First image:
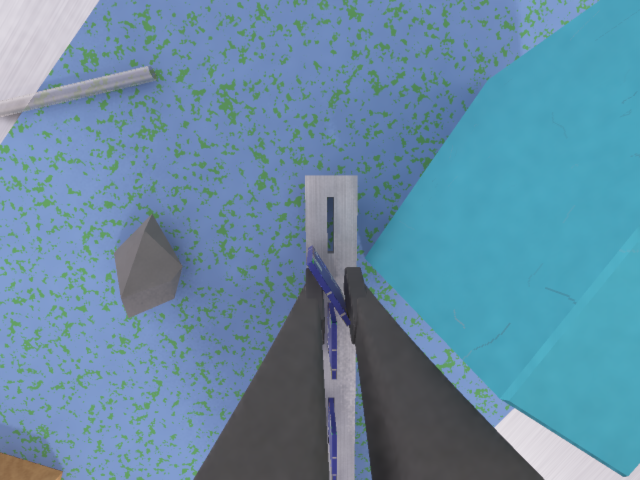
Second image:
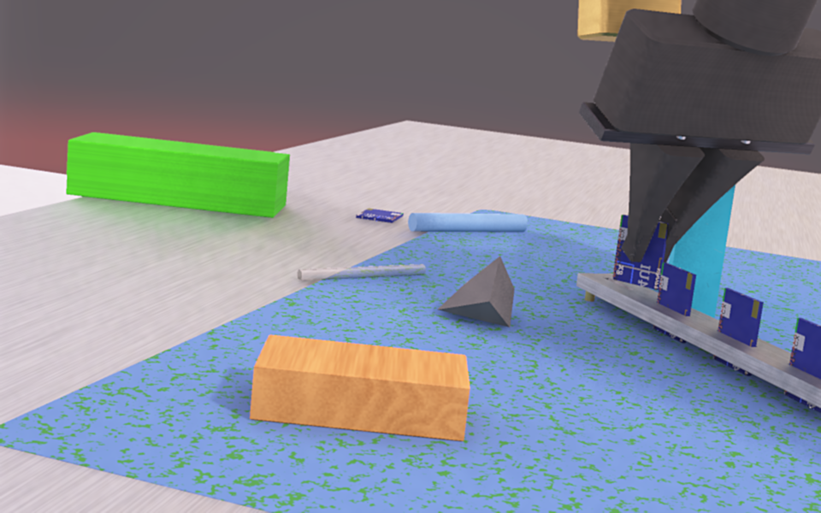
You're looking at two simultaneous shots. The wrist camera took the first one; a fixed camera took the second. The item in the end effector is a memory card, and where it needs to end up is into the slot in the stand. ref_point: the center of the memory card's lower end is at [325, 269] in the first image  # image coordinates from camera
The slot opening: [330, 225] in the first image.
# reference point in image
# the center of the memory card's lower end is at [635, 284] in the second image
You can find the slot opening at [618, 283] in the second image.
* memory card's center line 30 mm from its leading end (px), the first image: [329, 292]
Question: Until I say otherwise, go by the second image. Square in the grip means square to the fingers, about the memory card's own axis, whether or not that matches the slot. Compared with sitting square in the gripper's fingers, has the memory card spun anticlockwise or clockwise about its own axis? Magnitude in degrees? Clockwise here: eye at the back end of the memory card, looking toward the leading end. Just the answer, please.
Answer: anticlockwise, 32°
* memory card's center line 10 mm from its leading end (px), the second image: [638, 264]
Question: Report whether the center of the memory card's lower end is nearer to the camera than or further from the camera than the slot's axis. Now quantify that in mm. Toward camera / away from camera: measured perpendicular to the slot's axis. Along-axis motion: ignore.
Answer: nearer, 17.0 mm
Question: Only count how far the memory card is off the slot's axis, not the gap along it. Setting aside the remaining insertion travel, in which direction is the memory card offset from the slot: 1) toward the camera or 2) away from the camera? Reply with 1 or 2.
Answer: 1
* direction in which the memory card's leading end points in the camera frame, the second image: [-0.10, 0.97, 0.20]
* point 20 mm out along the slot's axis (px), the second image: [624, 244]
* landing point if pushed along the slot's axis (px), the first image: [324, 267]
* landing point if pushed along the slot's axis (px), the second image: [634, 293]
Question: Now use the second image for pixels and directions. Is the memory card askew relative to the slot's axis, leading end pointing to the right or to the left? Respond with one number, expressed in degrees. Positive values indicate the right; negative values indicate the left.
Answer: 0
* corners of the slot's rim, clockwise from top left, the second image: [603, 277], [608, 277], [634, 290], [629, 289]
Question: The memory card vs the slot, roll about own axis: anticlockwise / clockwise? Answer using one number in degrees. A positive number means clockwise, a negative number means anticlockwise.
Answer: -32
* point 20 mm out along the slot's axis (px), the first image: [334, 230]
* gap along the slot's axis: 4.3 mm
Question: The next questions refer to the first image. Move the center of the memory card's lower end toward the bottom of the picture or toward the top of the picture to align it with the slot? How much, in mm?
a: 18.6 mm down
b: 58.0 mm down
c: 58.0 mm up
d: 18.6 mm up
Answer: d
